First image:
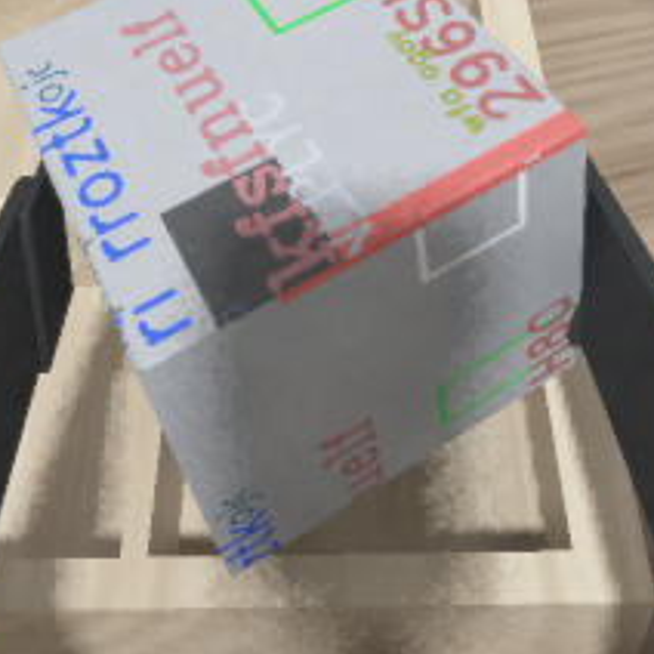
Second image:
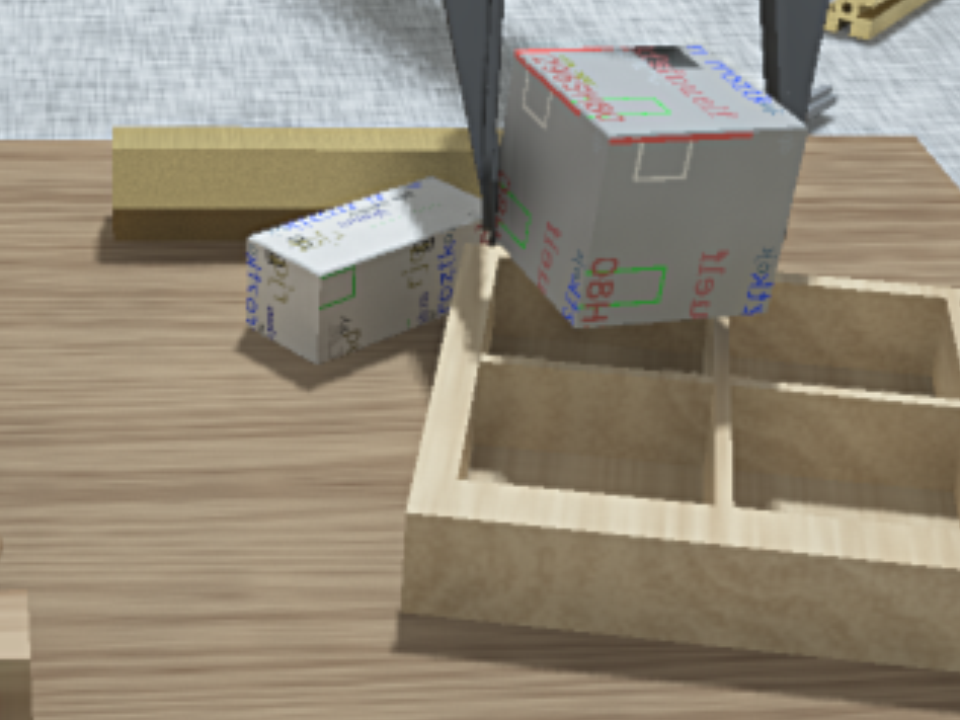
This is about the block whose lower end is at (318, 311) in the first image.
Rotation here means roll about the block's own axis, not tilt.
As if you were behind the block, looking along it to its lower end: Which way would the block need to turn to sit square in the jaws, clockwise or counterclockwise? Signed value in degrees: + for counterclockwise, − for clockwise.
-26

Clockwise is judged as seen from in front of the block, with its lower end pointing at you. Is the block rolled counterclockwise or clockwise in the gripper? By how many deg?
Clockwise, 26 deg
